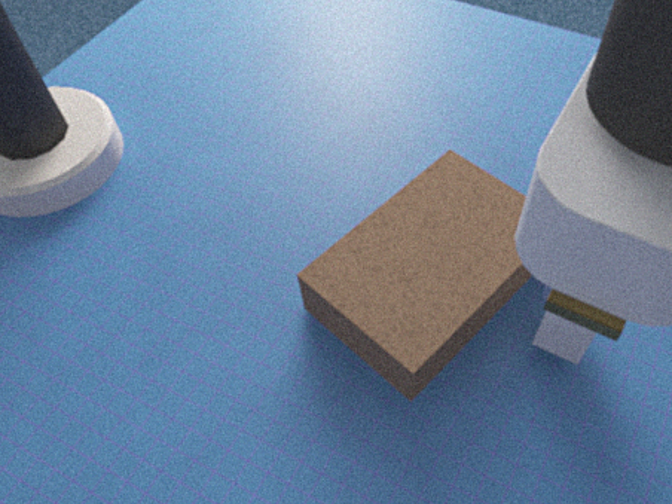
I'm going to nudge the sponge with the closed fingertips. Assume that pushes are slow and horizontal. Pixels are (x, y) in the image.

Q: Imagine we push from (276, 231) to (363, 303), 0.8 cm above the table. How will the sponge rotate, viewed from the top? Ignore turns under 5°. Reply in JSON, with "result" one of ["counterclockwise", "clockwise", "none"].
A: {"result": "counterclockwise"}
